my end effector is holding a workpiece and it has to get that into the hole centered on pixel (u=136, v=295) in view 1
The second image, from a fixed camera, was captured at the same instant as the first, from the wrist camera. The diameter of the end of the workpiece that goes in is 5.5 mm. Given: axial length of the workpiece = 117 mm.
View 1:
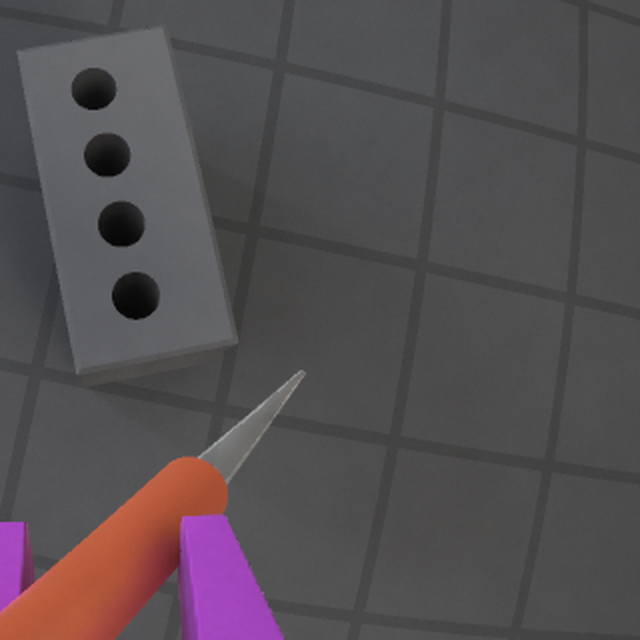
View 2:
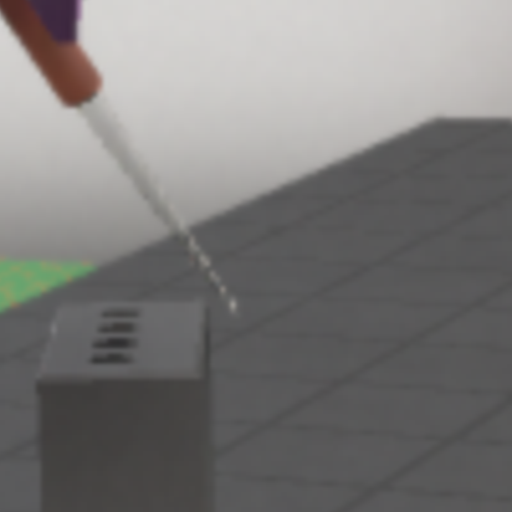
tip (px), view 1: (301, 373)
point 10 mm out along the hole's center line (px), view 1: (138, 287)
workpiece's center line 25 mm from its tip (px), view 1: (259, 420)
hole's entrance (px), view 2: (111, 359)
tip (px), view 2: (238, 316)
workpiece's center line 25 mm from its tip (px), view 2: (163, 208)
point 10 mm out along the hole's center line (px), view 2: (109, 306)
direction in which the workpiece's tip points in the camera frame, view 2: [0.55, 0.78, 0.30]
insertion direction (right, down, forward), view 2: [0.05, 0.98, 0.17]
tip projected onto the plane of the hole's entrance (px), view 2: (240, 381)
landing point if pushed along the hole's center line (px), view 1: (287, 376)
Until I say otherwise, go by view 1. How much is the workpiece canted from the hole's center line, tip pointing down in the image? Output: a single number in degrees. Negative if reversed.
-18
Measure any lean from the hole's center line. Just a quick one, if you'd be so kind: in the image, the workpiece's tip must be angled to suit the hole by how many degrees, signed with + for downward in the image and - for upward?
+18°
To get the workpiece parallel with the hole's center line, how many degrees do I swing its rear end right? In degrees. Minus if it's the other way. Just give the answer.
27
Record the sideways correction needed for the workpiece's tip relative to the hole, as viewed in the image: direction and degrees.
Left, 27°
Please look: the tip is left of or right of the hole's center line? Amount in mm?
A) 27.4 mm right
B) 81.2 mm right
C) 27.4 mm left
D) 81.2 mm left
A
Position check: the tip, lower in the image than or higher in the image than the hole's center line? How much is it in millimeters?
15.0 mm lower
